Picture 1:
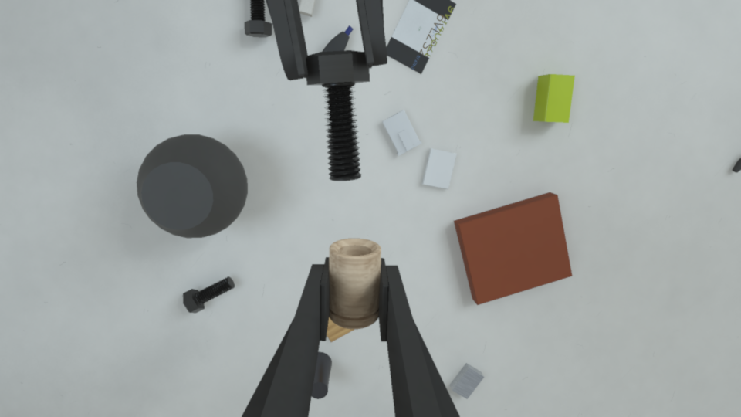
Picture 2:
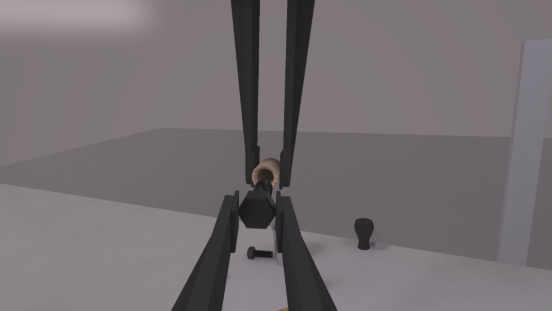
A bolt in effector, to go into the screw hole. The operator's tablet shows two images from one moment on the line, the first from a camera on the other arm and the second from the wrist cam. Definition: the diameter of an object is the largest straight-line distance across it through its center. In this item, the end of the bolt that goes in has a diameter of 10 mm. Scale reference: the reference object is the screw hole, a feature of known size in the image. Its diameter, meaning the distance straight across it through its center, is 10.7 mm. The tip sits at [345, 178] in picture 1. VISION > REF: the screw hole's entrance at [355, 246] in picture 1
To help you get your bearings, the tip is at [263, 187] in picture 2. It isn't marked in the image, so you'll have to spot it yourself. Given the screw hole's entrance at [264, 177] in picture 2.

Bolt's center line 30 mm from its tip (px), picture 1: [337, 74]
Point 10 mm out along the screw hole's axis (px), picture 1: [355, 216]
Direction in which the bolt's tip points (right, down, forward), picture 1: [0.06, 0.97, 0.23]
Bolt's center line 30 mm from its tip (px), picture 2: [257, 208]
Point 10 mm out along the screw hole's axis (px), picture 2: [261, 181]
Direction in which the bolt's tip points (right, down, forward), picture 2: [0.06, -0.23, 0.97]
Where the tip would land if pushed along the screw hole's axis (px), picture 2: [270, 178]
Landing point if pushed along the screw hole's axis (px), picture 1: [344, 246]

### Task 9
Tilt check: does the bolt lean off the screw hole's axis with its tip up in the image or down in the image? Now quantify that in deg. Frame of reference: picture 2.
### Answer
Up, 4°

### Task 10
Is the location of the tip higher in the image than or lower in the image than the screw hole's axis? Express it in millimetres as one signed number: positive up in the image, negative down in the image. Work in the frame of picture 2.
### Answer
-0.5

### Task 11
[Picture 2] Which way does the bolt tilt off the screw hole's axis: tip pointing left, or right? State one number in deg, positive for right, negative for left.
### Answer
-5

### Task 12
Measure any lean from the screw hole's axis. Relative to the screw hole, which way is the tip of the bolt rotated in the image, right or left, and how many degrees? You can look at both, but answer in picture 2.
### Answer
Left, 5 degrees

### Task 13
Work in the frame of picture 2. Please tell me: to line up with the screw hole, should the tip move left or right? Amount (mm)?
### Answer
Left, 3.4 mm

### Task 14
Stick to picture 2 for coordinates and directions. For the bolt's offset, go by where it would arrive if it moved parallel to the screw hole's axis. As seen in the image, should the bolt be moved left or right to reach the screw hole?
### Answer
Left
